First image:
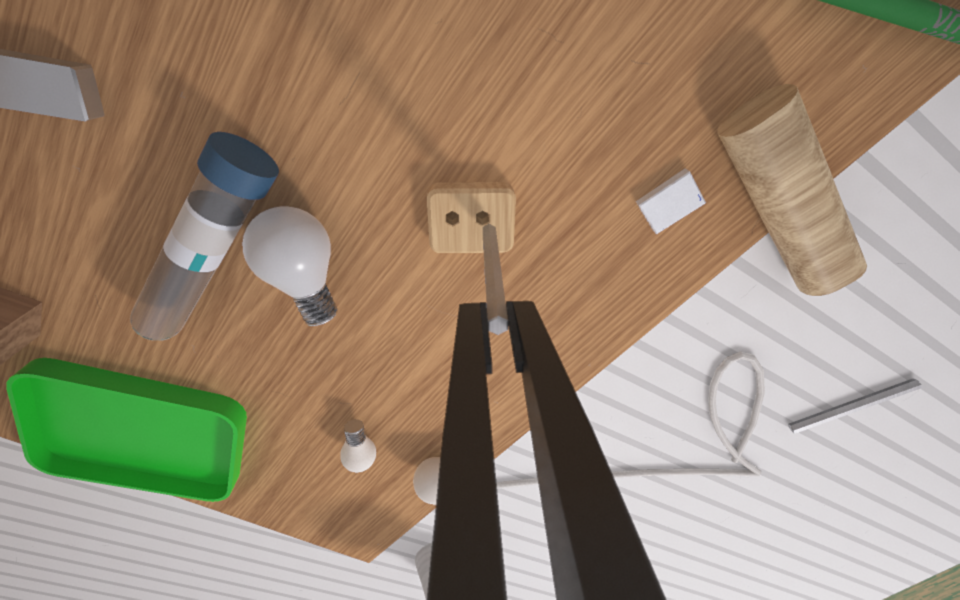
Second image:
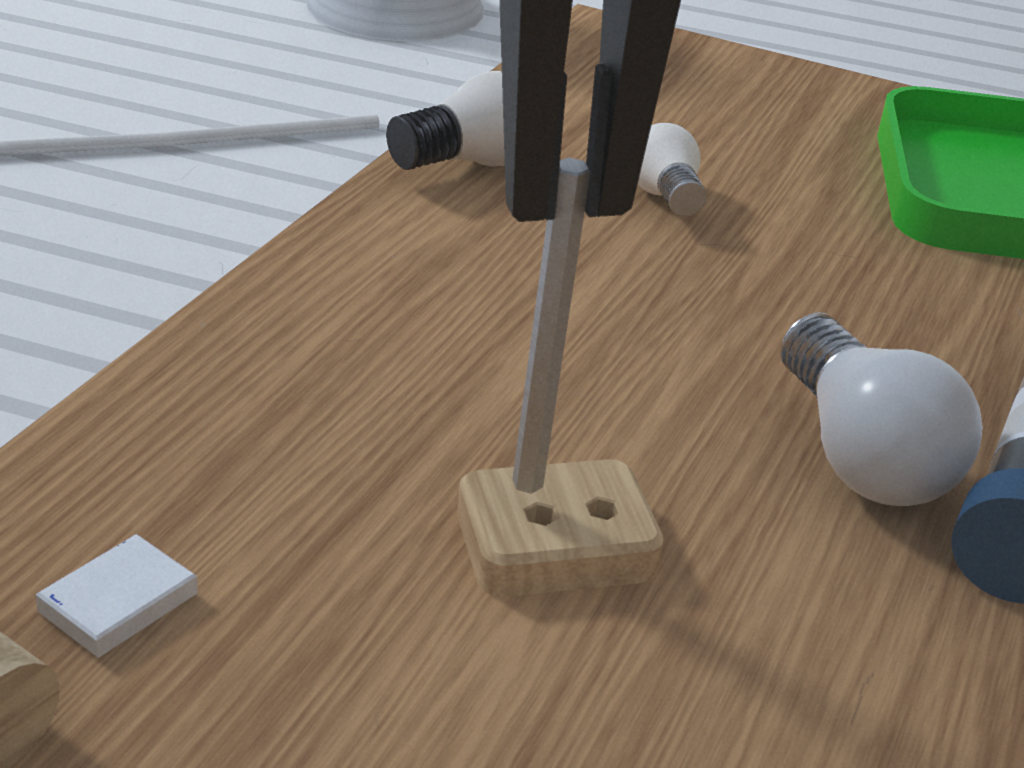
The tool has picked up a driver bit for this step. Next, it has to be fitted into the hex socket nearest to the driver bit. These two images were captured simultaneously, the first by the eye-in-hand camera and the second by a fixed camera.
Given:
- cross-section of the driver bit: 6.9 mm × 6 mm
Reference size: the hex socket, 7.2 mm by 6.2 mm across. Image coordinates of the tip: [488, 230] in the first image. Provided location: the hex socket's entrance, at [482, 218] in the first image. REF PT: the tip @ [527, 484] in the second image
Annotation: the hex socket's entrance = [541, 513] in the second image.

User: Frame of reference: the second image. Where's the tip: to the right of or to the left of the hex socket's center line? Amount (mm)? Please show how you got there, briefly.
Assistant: Tip at [527, 484], hex socket at [541, 513]
Gap along the axis ≈ 5.5 mm
Pushed straight in, it lands at [525, 504]
Its miss has a component of 16.7 px left
Scale that way ≈ 4.66 px/mm
Offset = 16.7 / 4.66 = 3.6 mm
Answer: left, 3.6 mm
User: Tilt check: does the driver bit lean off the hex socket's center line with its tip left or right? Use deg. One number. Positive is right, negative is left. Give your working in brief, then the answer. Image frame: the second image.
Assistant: Tip at [527, 484]
50 mm back along its center line: [555, 289]
If it were straight, that would be at [548, 284]
The difference has a component of 7.1 px right
At about 5.15 px/mm, that's 7.1 / 5.15 = 1.4 mm
Its back end leans asin(1.4 / 50) = 2° that way, so its tip points left
Answer: -2
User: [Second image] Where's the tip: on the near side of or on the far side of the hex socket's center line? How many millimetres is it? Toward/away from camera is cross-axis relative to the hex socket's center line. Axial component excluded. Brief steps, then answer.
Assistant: The second image: tip at [527, 484], hex socket at [541, 513]
The first image: tip at [488, 230], hex socket at [482, 218]
Let g be the gap along the axis, d the offset away from the second image's camera, and s the offset to the right in the second image
s ≈ -3.6 mm
In the second image it looks 5.8 mm out along the axis: 0.77 g + 0.64 d = 5.8
In the first image it looks 5.5 mm out along the axis: 0.38 g + 0.85 d - 0.37 s = 5.5
Solving: g = 5.5 mm, d = 2.4 mm
Answer: far side, 2.4 mm
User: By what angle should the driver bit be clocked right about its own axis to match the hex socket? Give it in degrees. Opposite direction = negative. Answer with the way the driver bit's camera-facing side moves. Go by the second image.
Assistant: -1
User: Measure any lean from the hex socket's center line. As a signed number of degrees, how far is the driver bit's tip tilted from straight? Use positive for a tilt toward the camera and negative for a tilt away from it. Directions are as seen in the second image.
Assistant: -2°
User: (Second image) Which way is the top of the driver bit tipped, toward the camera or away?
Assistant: toward
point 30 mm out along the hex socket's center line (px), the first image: [485, 247]
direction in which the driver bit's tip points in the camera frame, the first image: [-0.02, -0.51, 0.86]
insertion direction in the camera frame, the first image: [-0.03, -0.54, 0.84]
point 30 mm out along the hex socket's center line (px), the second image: [554, 399]
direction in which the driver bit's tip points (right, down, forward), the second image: [-0.10, 0.80, 0.60]
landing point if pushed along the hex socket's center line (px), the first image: [488, 225]
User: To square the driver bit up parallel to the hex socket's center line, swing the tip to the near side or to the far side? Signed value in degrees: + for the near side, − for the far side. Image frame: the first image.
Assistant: 2
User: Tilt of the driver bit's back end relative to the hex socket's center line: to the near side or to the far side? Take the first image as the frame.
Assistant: near side
